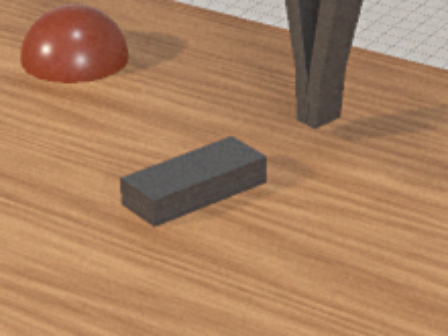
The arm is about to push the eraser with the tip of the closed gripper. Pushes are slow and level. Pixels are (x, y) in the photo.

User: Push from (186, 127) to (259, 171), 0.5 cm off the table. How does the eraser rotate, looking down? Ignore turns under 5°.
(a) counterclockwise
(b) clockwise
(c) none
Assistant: b
